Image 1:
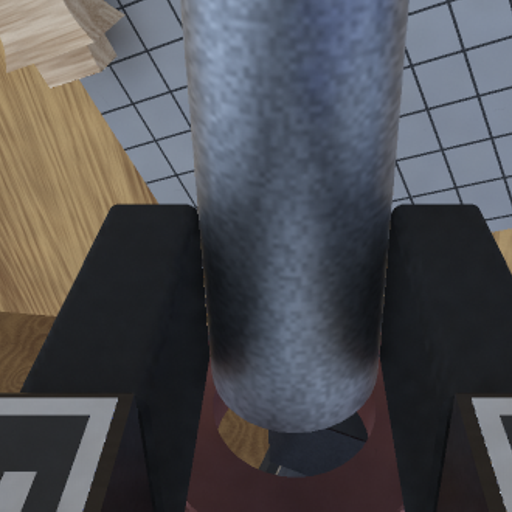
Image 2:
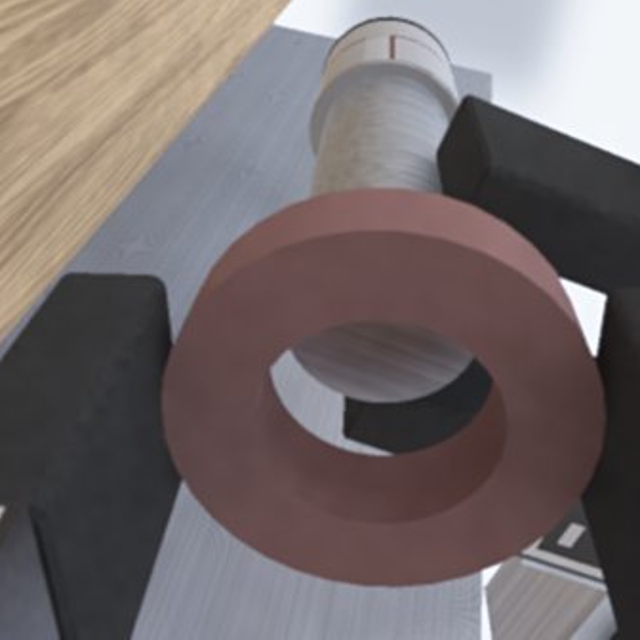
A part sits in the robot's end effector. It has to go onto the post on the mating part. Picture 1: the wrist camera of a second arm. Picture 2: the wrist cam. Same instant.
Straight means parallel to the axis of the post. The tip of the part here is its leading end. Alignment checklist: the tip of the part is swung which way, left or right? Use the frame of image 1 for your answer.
right
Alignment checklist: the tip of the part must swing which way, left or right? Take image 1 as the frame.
left
